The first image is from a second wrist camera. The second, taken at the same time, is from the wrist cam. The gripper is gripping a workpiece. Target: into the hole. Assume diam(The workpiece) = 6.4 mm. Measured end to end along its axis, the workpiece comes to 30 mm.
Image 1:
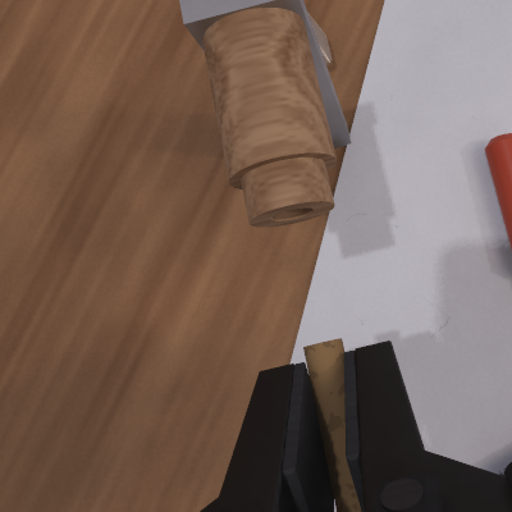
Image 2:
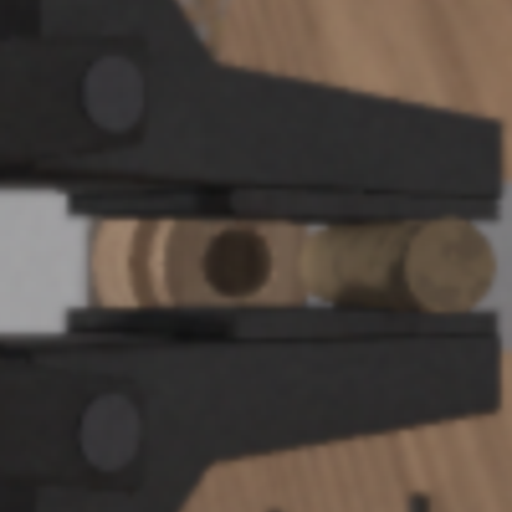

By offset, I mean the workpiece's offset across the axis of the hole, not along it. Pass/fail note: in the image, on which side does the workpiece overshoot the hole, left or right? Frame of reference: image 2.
Right
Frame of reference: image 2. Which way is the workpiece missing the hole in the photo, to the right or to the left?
It's missing it to the right.
